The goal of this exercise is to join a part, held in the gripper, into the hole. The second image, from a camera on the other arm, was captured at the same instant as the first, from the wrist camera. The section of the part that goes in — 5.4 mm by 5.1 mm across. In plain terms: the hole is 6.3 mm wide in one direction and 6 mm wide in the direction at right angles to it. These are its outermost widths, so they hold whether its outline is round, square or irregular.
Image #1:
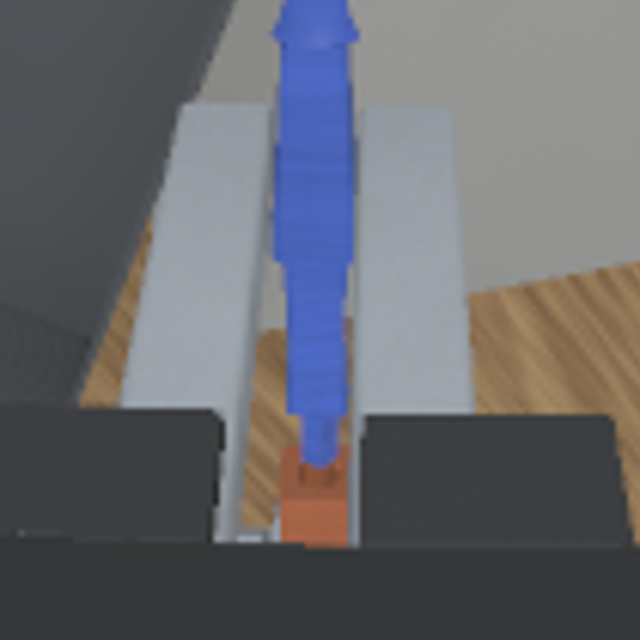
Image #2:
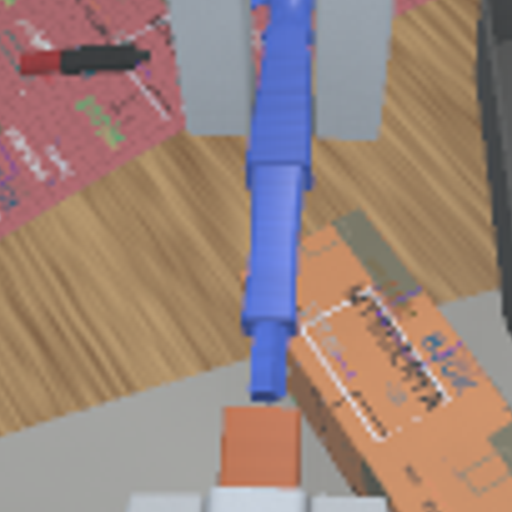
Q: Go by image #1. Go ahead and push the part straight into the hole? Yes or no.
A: Yes. It's lined up and straight, so slide it straight in.
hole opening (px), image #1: (318, 472)
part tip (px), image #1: (318, 455)
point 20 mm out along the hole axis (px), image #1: (317, 370)
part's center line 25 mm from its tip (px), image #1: (316, 321)
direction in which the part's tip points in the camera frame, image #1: [-0.04, 0.81, 0.58]
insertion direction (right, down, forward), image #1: [-0.04, 0.81, 0.58]
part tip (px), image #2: (265, 397)
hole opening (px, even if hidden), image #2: (264, 420)
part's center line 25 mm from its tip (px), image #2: (274, 247)
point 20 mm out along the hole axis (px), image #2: (271, 296)
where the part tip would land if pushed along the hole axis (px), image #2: (264, 420)
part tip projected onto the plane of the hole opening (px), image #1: (318, 472)
